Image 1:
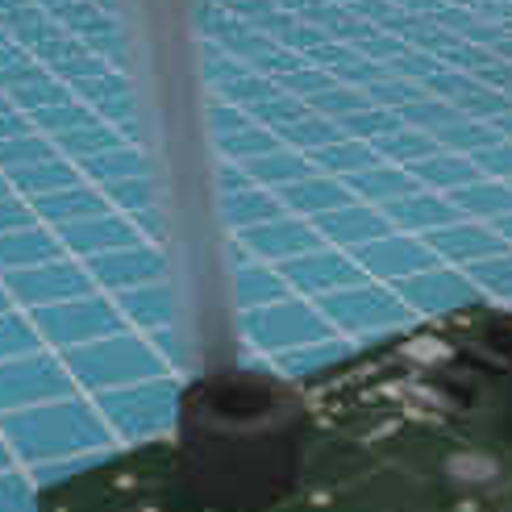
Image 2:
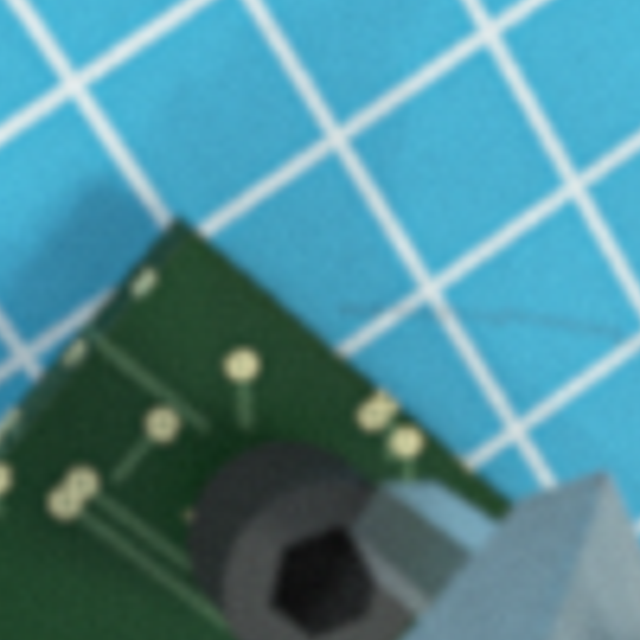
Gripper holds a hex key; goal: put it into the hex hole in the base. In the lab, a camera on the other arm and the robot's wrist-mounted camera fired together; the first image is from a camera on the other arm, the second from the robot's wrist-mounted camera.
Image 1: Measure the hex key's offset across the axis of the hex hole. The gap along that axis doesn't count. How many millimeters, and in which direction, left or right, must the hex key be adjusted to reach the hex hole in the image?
3.1 mm, right

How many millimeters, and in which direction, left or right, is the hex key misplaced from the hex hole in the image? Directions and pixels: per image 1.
3.1 mm, left

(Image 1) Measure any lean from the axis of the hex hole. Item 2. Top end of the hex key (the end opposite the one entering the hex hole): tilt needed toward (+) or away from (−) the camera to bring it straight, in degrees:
-4°

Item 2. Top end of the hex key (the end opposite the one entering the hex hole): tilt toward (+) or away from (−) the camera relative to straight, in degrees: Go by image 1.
4°

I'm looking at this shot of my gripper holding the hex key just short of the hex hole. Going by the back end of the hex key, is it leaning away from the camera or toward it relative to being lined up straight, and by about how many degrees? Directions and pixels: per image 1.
Toward the camera, 4°

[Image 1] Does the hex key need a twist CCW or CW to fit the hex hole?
It needs a 21° twist CCW.

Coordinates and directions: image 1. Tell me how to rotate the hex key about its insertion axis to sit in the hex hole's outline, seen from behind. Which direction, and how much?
Counterclockwise, 21 degrees

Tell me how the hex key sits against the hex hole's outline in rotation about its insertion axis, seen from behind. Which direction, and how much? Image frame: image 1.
Clockwise, 21 degrees

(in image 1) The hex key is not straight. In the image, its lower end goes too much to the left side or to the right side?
right

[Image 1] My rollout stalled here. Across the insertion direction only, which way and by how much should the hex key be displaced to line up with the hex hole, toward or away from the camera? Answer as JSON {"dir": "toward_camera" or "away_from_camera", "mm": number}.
{"dir": "toward_camera", "mm": 5.2}
